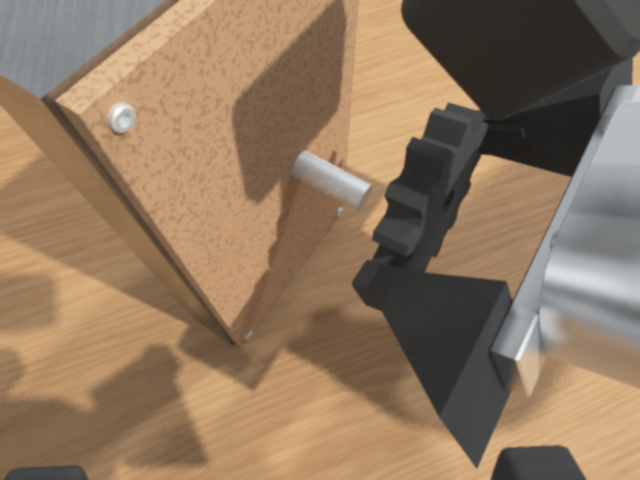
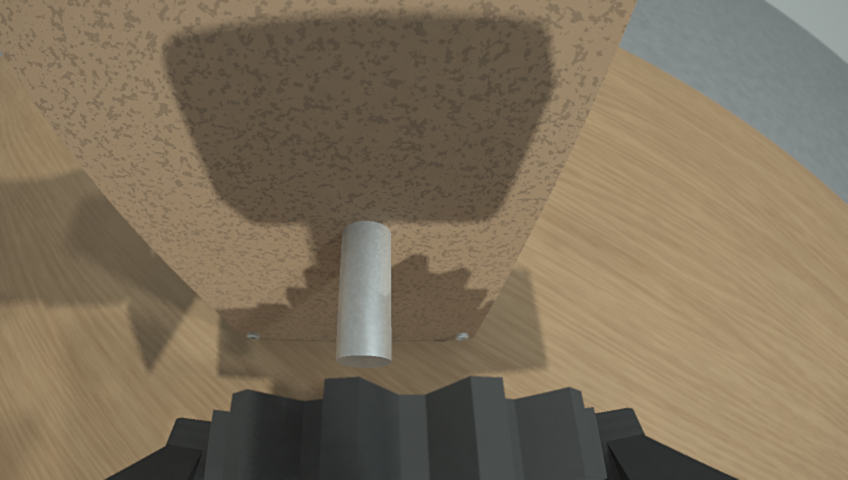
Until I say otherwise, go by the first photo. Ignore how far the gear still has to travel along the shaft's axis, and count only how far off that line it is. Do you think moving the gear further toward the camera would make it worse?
Yes
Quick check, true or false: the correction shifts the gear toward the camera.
False
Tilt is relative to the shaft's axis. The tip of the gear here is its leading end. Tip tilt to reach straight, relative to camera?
8° toward the camera.
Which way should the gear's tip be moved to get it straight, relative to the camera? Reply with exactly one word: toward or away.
toward
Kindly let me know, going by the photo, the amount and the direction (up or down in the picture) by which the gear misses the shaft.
Up, 9.0 mm
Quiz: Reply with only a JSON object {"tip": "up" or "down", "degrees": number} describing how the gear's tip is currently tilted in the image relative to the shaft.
{"tip": "down", "degrees": 5}
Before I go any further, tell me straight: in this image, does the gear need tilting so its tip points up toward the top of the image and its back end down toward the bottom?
Yes
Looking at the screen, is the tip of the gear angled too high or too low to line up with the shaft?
Too low
